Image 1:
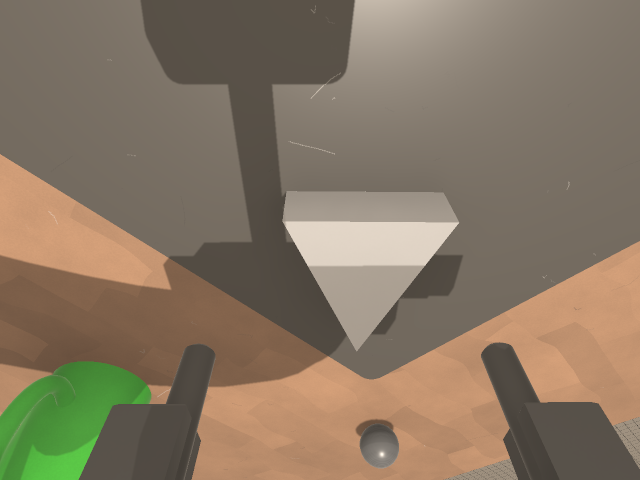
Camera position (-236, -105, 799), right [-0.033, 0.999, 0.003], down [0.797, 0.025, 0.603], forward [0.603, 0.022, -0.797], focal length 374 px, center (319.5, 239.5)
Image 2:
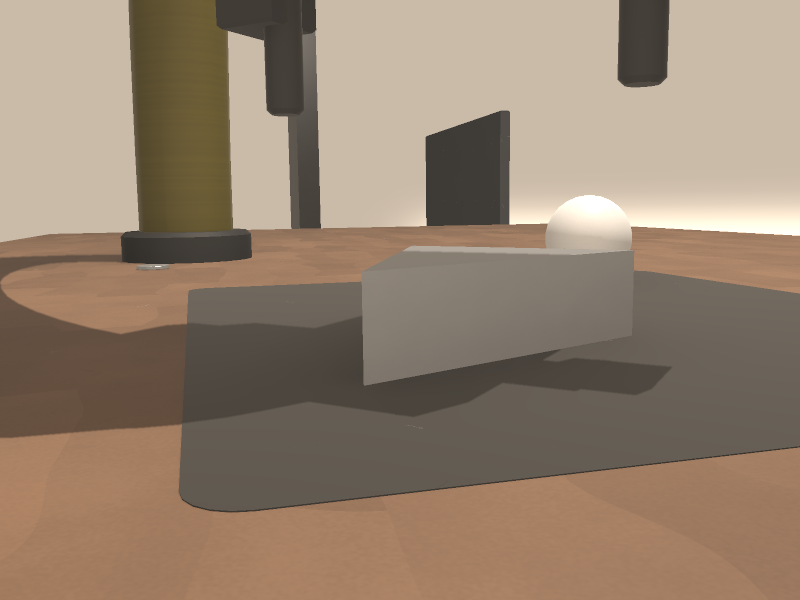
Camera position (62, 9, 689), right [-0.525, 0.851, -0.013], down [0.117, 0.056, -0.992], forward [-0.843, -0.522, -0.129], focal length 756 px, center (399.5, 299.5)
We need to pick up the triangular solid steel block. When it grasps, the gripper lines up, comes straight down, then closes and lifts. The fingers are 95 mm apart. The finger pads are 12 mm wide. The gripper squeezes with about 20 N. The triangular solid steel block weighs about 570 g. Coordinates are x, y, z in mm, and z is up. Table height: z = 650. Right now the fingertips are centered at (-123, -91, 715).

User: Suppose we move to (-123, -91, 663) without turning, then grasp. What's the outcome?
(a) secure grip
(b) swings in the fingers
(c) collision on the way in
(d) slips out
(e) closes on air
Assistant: a

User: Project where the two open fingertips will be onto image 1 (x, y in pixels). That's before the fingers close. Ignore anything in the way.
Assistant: (241, 257) and (443, 256)
